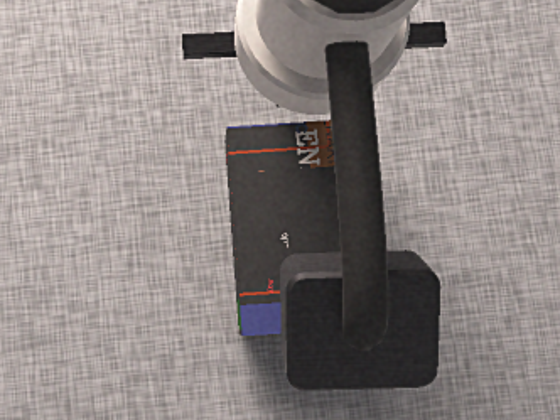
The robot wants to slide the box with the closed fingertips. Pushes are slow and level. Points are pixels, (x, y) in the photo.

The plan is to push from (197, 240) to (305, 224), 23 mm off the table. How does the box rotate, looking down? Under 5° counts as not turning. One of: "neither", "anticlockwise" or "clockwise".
neither
